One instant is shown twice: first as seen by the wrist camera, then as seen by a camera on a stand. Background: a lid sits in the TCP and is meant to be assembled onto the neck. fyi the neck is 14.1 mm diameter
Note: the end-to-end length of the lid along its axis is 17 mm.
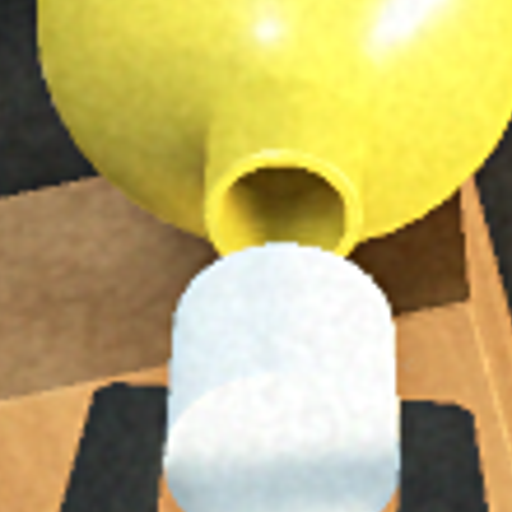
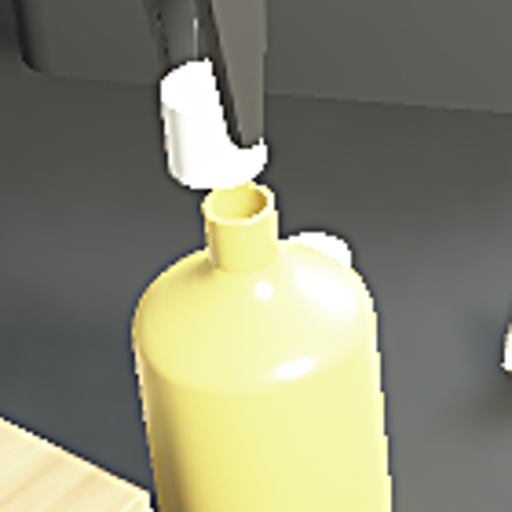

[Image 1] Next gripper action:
Move the lid 3.6 mm towards the camera. Then guide it straight on.
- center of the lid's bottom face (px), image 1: [283, 332]
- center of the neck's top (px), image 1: [282, 218]
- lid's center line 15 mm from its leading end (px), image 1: [282, 447]
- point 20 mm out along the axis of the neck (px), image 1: [280, 363]
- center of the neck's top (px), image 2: [238, 202]
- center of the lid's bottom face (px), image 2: [217, 162]
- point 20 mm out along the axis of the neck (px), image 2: [227, 118]
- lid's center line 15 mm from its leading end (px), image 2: [210, 97]
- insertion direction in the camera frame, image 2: [0.08, 0.73, 0.68]
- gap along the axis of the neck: 11.5 mm
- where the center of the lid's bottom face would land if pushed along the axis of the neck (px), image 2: [223, 210]
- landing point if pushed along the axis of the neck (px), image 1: [284, 251]
